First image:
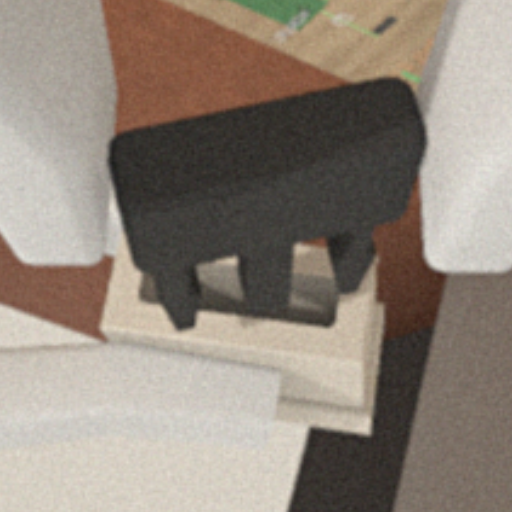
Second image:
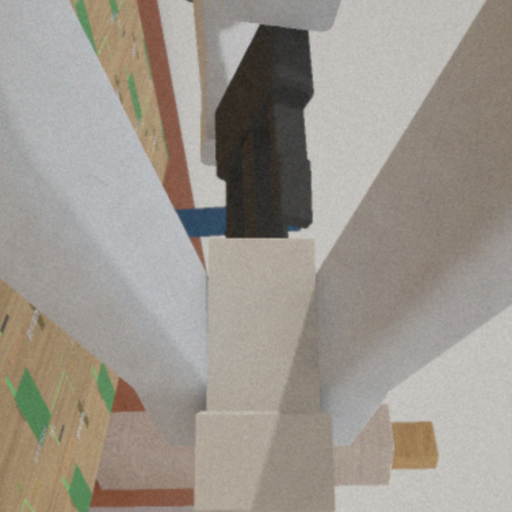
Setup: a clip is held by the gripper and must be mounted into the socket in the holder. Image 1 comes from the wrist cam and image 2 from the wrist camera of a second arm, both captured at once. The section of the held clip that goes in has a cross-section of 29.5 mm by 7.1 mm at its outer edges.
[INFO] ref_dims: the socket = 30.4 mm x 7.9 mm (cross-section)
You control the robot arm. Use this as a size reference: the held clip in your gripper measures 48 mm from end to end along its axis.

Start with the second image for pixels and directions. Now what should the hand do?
Tilt the clip's tail end 5 deg to the near side, pivoting on its tip. Turn it 23 deg clockwise, as seen from its tail end. Shift the clip 1.9 mm left and 4.8 mm to the near side. Then slide it straight in.
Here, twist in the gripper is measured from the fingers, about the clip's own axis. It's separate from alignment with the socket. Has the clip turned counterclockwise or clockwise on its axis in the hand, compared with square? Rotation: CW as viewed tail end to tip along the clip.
Counterclockwise
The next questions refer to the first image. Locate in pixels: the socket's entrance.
(238, 290)
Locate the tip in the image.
(262, 288)
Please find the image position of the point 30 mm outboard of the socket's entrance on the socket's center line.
(216, 219)
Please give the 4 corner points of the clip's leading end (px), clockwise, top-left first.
(165, 286), (346, 246), (359, 291), (176, 333)
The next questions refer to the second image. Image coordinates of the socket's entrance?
(257, 286)
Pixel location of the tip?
(267, 253)
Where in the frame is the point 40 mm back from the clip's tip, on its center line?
(259, 99)
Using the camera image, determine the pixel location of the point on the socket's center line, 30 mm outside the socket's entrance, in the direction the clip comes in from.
(256, 152)
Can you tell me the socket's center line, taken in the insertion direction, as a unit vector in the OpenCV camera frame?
[0.00, 0.96, -0.26]
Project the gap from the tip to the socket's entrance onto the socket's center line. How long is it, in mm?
9.6 mm
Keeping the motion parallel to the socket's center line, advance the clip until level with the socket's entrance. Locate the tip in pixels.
(267, 296)
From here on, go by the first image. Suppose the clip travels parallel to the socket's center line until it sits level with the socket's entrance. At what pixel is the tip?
(267, 308)
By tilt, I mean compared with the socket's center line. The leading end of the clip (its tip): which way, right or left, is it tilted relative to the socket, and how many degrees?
Left, 5°
